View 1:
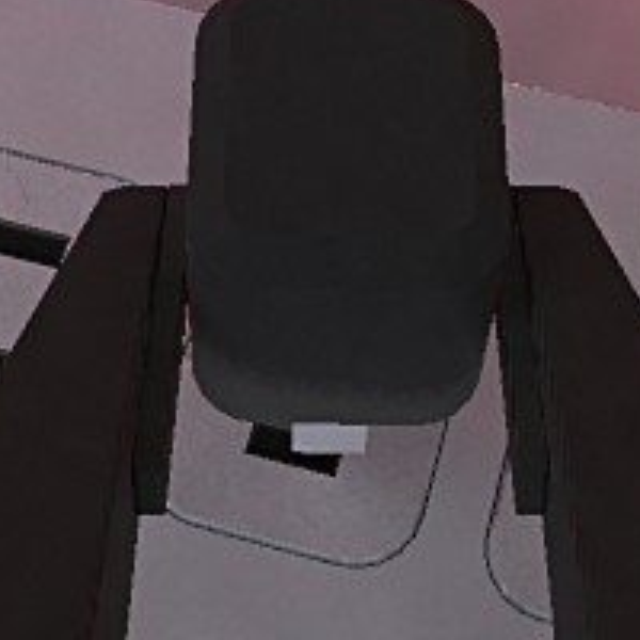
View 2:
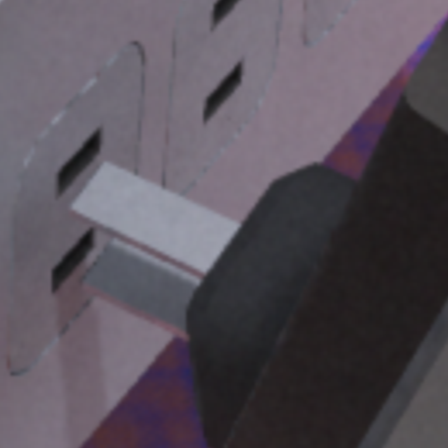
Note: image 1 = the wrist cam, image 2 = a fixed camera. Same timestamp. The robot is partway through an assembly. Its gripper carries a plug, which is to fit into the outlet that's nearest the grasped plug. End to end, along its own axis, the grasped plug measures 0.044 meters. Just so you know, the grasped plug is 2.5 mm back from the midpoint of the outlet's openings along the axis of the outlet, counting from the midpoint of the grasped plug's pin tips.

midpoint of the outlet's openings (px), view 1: (314, 382)
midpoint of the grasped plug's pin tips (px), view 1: (328, 378)
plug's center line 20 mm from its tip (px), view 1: (336, 271)
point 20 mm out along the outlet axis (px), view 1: (312, 277)
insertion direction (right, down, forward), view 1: [0.00, 0.63, 0.78]
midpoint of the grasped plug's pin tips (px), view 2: (90, 224)
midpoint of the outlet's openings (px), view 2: (76, 210)
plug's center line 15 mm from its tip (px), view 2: (223, 288)
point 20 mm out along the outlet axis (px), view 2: (256, 288)
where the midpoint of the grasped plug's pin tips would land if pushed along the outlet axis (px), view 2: (69, 215)
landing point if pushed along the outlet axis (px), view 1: (328, 390)
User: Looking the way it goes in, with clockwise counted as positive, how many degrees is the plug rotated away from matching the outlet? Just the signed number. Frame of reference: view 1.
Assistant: -15
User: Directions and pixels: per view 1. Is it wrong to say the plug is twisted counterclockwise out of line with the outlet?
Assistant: No
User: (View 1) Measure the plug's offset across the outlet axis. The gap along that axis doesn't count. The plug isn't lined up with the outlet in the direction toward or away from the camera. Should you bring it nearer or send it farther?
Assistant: Farther
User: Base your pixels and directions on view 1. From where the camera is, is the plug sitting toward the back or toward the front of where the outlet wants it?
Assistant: front
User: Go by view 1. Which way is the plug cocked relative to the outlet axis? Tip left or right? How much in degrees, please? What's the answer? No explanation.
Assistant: 2° left
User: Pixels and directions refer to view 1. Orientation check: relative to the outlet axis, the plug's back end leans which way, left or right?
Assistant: right
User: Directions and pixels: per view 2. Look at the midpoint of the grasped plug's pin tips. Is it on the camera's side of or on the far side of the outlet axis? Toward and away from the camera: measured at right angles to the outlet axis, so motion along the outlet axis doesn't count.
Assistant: camera's side
